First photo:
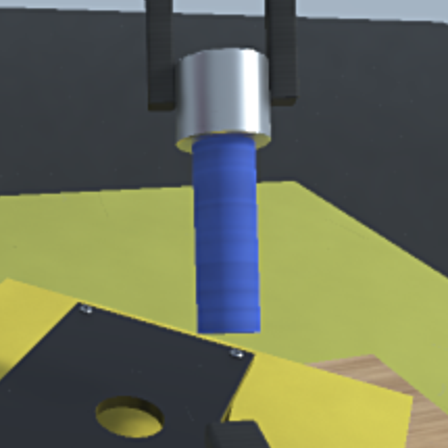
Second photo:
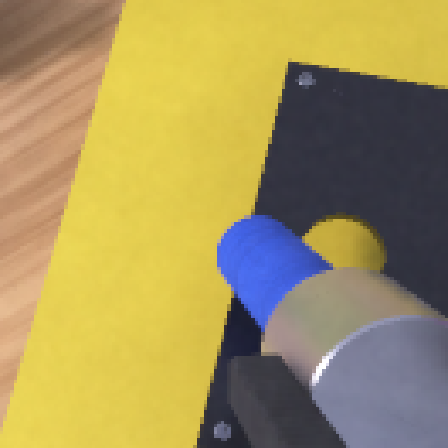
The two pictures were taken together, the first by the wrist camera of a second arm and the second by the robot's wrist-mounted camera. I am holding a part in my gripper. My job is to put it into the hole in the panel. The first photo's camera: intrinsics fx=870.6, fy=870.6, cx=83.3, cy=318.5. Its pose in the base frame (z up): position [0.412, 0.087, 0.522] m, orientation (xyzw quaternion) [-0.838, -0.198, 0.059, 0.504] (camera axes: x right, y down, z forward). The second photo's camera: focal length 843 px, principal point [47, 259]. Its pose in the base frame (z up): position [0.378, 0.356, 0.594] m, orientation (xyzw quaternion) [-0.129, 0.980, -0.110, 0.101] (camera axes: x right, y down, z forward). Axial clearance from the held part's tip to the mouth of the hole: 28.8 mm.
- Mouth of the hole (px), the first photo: [130, 415]
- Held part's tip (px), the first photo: [228, 333]
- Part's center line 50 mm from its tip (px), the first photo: [223, 158]
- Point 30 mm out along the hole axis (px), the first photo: [143, 328]
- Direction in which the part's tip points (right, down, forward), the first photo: [0.02, 1.00, -0.04]
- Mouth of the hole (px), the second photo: [342, 252]
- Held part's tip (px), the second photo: [255, 253]
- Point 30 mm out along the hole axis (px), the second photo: [364, 219]
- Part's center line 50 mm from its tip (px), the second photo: [331, 334]
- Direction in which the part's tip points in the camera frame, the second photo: [-0.02, -0.28, 0.96]
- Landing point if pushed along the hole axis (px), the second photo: [248, 281]
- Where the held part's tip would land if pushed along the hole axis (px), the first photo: [211, 415]
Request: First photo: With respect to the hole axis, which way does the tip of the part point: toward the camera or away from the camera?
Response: Toward
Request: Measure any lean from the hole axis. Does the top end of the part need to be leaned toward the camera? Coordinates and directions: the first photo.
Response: Yes
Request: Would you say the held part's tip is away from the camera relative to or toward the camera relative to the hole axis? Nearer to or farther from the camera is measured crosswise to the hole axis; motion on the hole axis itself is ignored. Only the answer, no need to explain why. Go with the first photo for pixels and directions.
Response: Away
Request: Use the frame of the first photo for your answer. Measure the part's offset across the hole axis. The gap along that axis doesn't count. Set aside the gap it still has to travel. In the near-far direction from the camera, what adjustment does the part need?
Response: Move it nearer the camera.
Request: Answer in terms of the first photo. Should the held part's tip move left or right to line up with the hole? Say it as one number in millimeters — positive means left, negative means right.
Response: 24
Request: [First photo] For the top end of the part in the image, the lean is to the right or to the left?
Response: left
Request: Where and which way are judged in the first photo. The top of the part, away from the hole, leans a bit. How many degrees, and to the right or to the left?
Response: 11.8° to the left
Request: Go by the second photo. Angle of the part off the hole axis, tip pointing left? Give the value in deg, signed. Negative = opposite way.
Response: 9.8
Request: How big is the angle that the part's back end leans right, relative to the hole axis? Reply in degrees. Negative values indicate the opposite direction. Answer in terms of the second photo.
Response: 9.8
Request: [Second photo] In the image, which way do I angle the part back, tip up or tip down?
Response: Tip down
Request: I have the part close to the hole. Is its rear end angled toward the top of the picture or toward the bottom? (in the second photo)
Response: Bottom
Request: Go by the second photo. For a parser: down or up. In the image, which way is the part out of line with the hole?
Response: down
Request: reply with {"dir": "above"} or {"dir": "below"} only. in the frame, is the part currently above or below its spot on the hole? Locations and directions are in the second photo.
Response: {"dir": "below"}
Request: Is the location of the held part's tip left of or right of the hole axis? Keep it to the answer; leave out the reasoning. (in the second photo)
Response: Left
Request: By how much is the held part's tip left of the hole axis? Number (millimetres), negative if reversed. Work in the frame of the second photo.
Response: 24
